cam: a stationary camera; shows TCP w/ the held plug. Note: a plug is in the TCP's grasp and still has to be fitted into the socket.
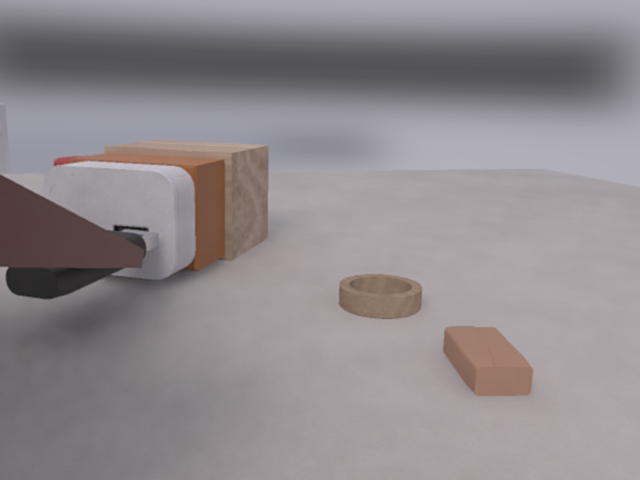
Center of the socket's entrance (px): (130, 233)
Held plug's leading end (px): (142, 237)
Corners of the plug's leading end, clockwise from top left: (125, 229), (159, 232), (159, 246), (125, 242)
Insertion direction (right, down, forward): [0.25, -0.21, 0.94]
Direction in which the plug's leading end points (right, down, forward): [0.25, -0.21, 0.94]
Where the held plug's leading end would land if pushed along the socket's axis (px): (146, 236)
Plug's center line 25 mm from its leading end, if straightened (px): (98, 255)
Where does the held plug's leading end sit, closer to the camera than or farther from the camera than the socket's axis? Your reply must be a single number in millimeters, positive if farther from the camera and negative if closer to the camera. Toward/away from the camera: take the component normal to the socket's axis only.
-5
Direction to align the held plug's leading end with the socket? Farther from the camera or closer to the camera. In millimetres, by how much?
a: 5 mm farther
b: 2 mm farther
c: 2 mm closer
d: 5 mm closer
a
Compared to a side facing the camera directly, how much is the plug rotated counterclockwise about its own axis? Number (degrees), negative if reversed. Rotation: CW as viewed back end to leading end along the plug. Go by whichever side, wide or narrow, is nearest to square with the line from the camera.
-25
